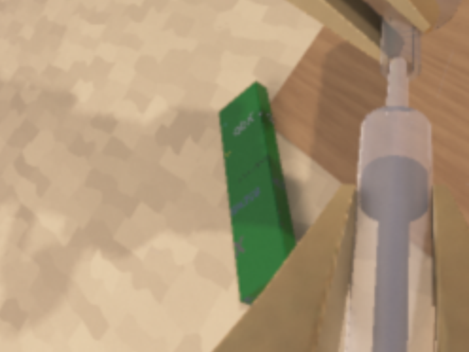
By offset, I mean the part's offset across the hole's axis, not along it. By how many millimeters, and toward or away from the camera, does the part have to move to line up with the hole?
2 mm away from the camera.
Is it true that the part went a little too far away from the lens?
No
